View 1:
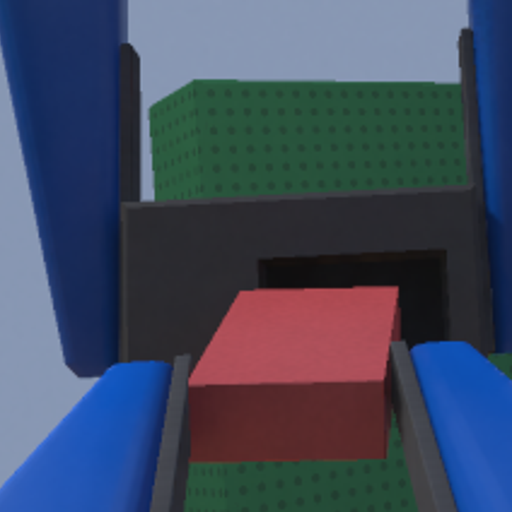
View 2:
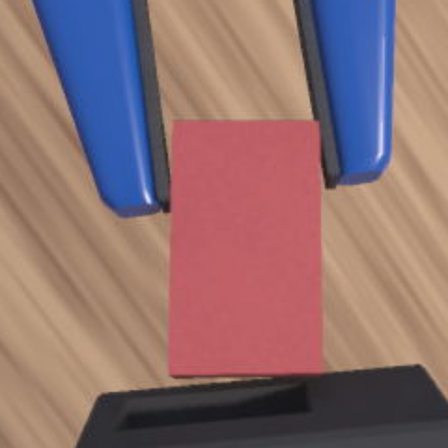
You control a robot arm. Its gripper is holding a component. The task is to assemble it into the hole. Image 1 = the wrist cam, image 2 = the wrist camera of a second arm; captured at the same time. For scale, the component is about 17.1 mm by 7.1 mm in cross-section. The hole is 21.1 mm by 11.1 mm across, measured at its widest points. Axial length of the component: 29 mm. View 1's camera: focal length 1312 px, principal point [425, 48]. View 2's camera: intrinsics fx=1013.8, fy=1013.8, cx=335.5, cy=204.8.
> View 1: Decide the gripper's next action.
Tilt the component's tail end 3.3 degrees right and 19.2 degrees up in the image, pivoting on its leading end. Shift the component 3.6 mm right and 1.9 mm up in the image. Then slide it straight in.
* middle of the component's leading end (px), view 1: [320, 320]
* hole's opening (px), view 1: [354, 303]
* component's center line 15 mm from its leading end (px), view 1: [305, 366]
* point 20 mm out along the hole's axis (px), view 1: [351, 293]
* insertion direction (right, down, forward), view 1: [-0.04, 0.24, 0.97]
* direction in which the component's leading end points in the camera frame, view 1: [0.02, -0.09, 1.00]
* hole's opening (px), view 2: [215, 405]
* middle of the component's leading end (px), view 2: [246, 376]
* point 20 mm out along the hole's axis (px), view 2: [201, 229]
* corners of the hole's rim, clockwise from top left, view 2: [125, 399], [305, 383], [313, 412], [114, 431]
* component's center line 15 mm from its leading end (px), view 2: [246, 246]
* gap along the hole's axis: 2.6 mm
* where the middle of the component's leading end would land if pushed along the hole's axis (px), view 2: [248, 398]
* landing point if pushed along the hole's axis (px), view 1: [321, 321]
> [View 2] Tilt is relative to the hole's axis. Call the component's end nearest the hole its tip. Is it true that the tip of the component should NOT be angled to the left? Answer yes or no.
yes
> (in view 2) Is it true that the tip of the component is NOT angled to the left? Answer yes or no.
no
